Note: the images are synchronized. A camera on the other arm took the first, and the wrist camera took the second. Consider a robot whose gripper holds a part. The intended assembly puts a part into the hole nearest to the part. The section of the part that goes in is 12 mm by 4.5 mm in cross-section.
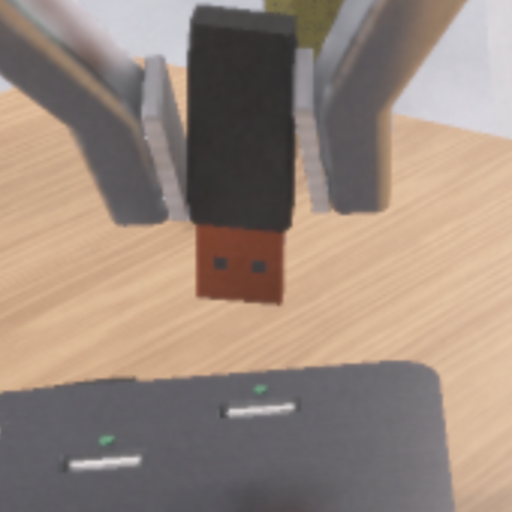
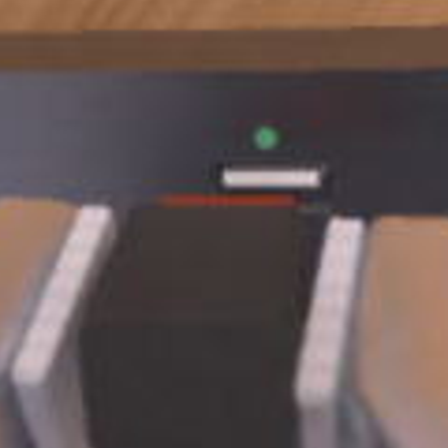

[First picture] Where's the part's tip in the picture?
(240, 295)
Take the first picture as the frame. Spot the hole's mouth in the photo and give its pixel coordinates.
(259, 407)
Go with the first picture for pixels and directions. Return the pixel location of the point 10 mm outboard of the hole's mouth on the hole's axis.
(249, 346)
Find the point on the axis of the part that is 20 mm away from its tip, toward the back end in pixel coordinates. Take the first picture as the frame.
(242, 160)
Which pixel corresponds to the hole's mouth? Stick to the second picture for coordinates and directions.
(269, 189)
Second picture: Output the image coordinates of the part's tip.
(227, 220)
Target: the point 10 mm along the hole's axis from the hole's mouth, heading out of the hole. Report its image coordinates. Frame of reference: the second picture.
(248, 216)
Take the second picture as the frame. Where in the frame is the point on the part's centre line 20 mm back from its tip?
(208, 294)
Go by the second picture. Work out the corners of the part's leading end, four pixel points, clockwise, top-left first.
(158, 195), (294, 196), (295, 245), (160, 244)
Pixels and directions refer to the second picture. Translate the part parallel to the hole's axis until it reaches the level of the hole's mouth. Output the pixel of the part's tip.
(266, 173)
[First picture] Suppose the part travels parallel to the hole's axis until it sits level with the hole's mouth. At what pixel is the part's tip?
(258, 402)
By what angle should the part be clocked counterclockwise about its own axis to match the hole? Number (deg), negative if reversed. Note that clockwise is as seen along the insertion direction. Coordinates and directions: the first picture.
2
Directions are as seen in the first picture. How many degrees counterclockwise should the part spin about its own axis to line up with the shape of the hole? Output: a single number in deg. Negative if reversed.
2
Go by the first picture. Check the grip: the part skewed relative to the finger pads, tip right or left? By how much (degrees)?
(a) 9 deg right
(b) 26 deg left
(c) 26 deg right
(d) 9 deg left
d
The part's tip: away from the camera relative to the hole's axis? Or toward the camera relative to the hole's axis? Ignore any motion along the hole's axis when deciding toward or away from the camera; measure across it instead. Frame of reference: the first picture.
away
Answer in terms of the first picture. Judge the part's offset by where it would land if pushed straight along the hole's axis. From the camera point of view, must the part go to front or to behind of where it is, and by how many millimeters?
To front, 2 mm
